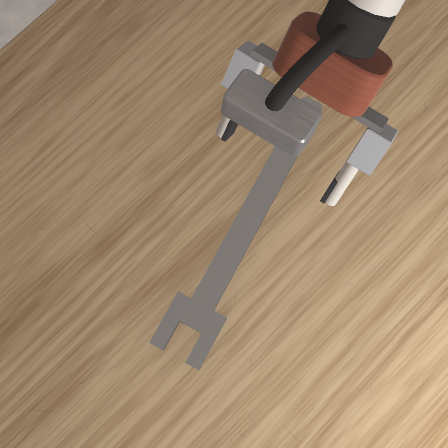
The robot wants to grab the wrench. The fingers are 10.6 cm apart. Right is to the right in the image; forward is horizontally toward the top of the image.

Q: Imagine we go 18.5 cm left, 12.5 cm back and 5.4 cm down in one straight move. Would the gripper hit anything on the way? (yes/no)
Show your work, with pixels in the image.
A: Path of the gripper's tip: (275, 166) to (89, 301)
Height above the table: 4.2 cm to -1.1 cm
After 9.3 cm, a finger hits the wrench at (248, 246).
Answer: yes
